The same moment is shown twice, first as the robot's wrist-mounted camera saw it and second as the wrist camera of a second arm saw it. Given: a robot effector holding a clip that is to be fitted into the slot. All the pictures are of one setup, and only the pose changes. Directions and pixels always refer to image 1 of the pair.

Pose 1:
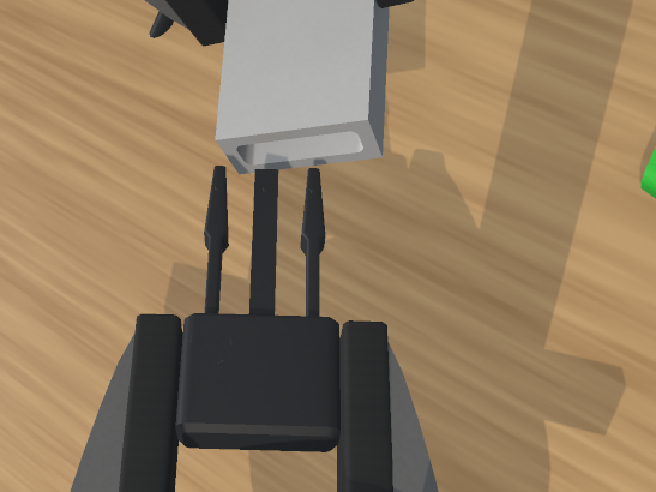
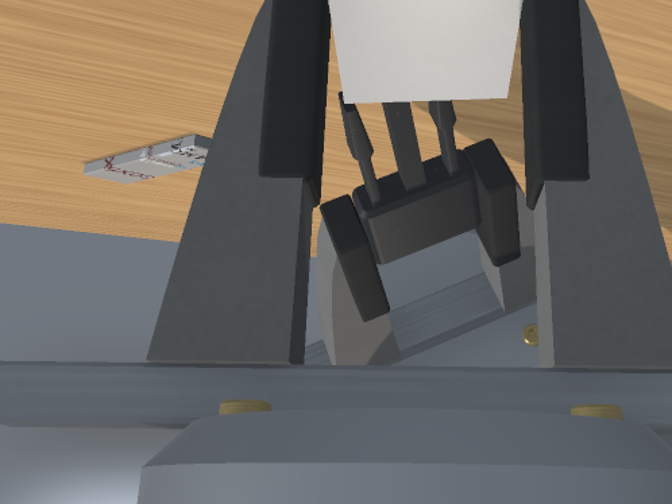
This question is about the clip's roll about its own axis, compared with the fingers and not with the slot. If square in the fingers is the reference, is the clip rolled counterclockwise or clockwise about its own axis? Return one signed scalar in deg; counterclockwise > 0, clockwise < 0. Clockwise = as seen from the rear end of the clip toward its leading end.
1
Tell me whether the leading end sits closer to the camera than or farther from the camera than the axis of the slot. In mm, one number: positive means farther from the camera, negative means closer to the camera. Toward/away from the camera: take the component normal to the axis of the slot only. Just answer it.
2.0
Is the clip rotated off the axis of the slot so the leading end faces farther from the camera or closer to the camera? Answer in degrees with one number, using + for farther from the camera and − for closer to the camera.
12
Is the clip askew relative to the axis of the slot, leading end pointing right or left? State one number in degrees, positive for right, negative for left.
-2
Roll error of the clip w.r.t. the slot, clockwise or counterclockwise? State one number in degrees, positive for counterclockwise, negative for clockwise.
-19

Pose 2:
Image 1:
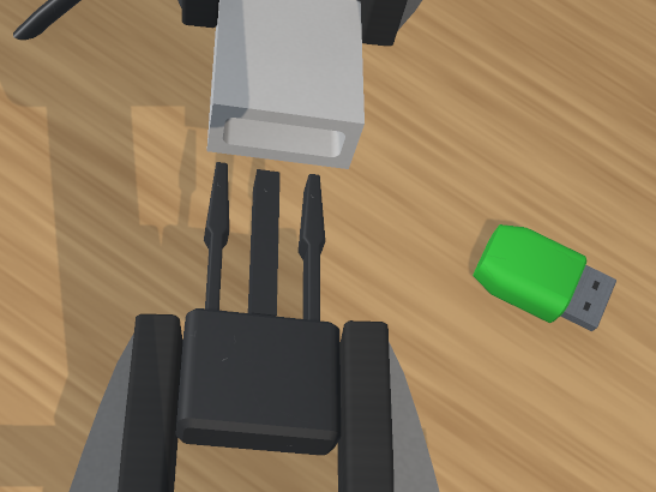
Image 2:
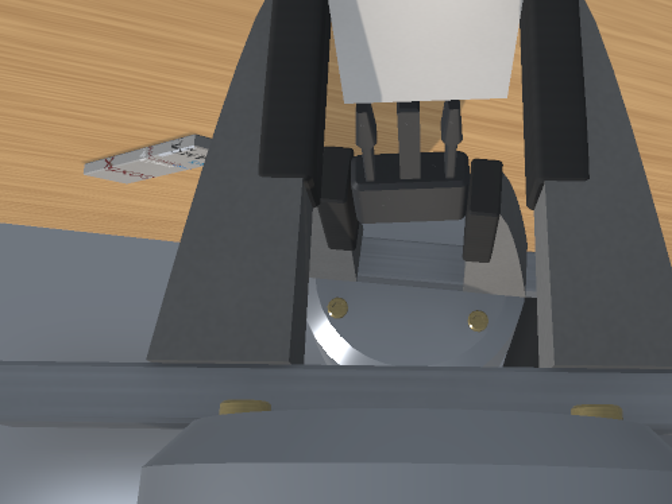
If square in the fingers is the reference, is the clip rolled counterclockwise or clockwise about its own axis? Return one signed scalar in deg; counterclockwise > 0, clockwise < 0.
-8
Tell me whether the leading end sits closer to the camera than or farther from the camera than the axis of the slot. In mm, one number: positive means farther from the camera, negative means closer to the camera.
-0.4
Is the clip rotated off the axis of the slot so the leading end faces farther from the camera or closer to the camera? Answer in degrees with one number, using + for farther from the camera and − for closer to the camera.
0
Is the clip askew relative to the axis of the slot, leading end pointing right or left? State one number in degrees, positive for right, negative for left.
0
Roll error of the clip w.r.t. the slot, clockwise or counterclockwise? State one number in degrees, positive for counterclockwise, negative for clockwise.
0

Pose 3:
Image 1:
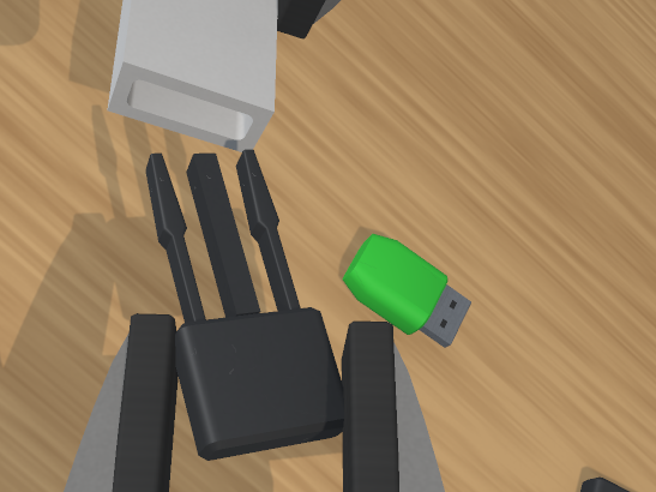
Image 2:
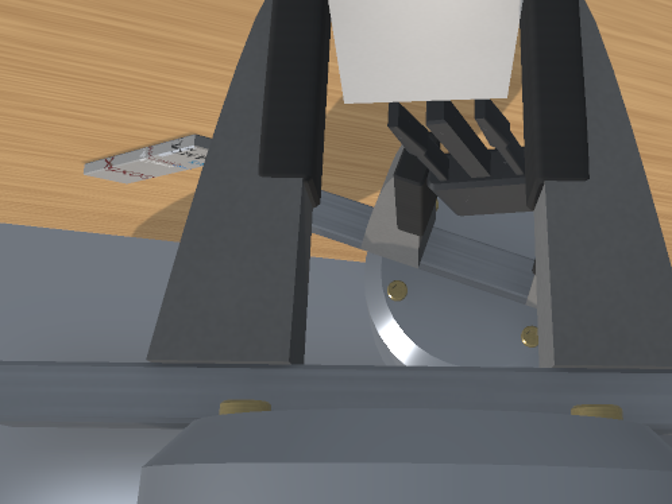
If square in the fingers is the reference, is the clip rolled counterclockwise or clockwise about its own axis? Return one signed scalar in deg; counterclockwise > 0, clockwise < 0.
-18
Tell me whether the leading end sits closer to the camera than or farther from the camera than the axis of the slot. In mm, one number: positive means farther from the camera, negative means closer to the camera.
-0.9
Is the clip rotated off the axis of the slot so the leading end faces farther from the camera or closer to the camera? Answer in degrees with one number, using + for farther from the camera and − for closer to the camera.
-8
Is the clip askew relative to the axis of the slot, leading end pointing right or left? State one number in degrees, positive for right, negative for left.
-18
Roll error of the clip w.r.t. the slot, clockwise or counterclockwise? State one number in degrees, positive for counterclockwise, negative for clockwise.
5
